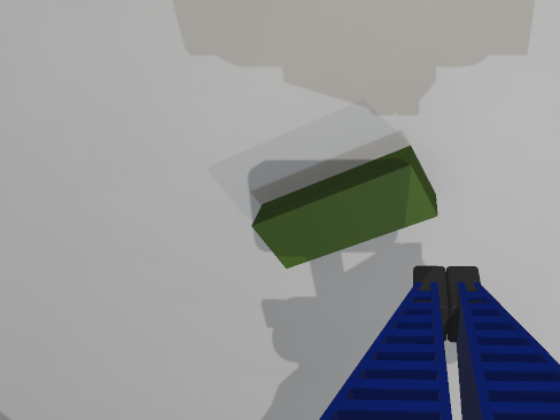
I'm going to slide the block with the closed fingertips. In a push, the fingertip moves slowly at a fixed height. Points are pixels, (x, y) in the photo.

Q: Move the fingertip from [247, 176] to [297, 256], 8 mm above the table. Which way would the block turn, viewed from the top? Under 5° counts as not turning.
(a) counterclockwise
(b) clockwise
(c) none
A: a
